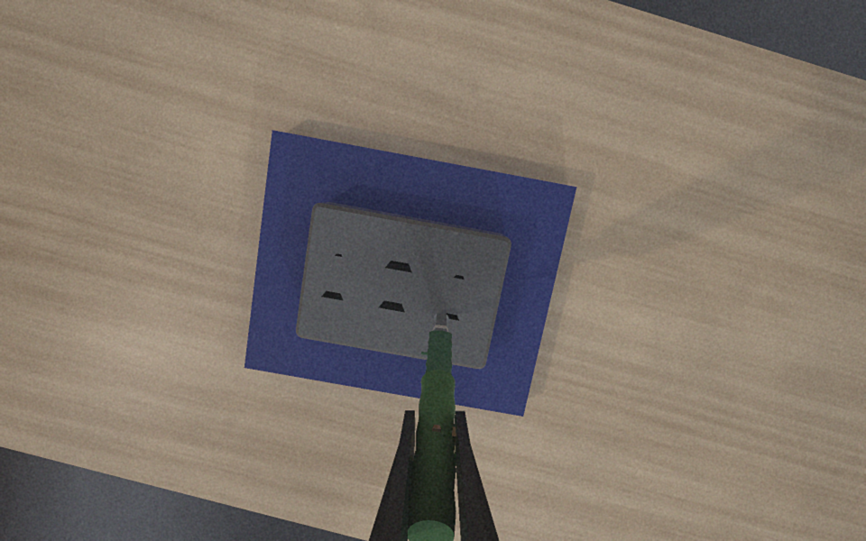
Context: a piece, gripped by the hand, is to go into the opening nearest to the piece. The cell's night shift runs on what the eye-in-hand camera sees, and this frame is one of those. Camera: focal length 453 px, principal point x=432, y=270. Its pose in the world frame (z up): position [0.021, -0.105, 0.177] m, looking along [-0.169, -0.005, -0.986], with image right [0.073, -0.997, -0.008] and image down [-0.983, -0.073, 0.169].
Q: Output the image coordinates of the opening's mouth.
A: x=451, y=316
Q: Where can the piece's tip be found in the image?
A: x=441, y=315
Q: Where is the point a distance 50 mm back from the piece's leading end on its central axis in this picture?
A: x=436, y=415
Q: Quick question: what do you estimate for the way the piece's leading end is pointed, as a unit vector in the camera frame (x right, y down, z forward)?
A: [0.04, -0.38, 0.92]
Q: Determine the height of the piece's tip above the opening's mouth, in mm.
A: 1 mm
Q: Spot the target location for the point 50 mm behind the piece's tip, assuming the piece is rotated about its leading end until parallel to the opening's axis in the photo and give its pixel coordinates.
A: x=443, y=373
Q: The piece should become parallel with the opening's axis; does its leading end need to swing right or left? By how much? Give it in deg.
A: Left, 3°
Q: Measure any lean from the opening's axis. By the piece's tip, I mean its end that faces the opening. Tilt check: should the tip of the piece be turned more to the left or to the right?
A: left
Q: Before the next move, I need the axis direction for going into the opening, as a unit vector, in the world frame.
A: [0.00, 0.00, -1.00]
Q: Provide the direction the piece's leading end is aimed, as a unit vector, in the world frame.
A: [0.23, -0.02, -0.97]
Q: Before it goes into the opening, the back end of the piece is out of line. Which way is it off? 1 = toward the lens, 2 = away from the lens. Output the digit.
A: 2
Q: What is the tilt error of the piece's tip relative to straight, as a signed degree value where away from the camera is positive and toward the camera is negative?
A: -13°
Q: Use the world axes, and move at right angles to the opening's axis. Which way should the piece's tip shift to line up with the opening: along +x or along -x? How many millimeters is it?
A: 0 mm
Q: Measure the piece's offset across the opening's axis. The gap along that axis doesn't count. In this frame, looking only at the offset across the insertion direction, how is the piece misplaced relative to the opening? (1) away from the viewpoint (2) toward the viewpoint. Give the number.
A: 2
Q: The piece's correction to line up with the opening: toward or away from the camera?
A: Away
